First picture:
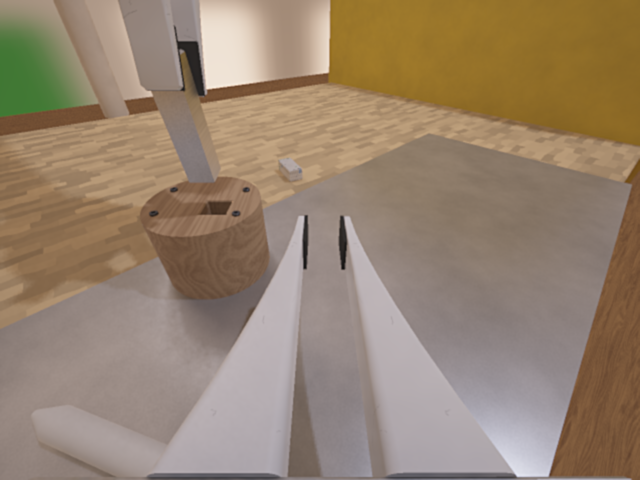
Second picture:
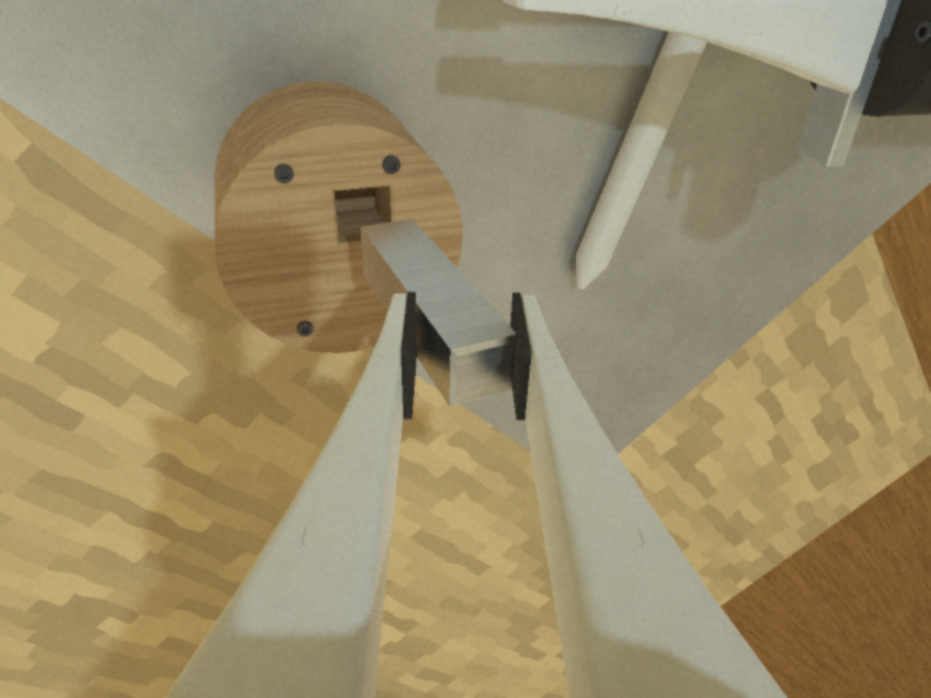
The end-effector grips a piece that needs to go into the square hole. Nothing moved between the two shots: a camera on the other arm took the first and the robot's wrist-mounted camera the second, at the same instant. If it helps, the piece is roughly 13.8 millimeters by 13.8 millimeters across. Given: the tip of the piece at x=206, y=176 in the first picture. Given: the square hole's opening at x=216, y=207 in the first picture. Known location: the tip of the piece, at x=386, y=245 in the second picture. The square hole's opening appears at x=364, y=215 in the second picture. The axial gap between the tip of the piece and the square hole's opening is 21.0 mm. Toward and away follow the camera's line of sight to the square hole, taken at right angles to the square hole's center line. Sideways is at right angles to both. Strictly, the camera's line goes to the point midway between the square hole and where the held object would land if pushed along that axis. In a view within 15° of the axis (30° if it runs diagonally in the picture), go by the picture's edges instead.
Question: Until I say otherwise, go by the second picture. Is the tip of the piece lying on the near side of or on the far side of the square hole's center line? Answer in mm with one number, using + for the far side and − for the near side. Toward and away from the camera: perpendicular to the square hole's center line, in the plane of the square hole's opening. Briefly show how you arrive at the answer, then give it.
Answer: The second picture: leading end at x=386, y=245, square hole at x=364, y=215
The first picture: leading end at x=206, y=176, square hole at x=216, y=207
Let g be the gap along the axis, d the offset away from the second picture's camera, and s the offset to the right in the second picture
s ≈ 1.7 mm
In the second picture it looks 9.2 mm out along the axis: 0.41 g + 0.91 d - 0.01 s = 9.2
In the first picture it looks 17.3 mm out along the axis: 0.87 g + 0.02 d - 0.5 s = 17.3
Solving: g = 20.8 mm, d = 0.7 mm
Answer: 0.7

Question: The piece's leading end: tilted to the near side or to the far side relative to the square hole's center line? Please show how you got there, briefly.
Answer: If it were straight, the piece would be seen about 27° from end-on
It's seen about 31° from end-on
Its rear end leans 31 - 27 = 4° to the far side, so its leading end points to the near side
Answer: Near side

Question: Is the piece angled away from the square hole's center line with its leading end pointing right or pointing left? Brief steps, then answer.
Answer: Leading end at x=386, y=245
50 mm back along its center line: x=466, y=349
If it were straight, that would be at x=438, y=350
The difference has a component of 25.2 px right
At about 4.98 px/mm, that's 25.2 / 4.98 = 5.1 mm
Its rear end leans asin(5.1 / 50) = 6° that way, so its leading end points left
Answer: Left

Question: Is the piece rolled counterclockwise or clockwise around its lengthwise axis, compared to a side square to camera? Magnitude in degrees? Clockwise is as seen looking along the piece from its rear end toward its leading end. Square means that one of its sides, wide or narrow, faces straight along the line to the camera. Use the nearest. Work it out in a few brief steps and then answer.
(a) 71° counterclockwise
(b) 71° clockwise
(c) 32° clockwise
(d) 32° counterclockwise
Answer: Across its leading end, its midline runs from x=364, y=249 to x=407, y=242
Square to the camera, that would run from x=368, y=259 to x=404, y=231
So it's rolled about 32° clockwise
Answer: c
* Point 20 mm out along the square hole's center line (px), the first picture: x=207, y=177
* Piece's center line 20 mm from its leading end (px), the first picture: x=193, y=143
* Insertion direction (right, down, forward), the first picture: [0.00, 0.78, 0.63]
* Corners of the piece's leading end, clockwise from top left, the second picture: x=363, y=228, x=407, y=221, x=408, y=262, x=365, y=269
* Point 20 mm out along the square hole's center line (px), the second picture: x=378, y=245
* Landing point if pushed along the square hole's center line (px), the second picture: x=371, y=215
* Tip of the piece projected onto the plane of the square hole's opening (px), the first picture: x=215, y=208
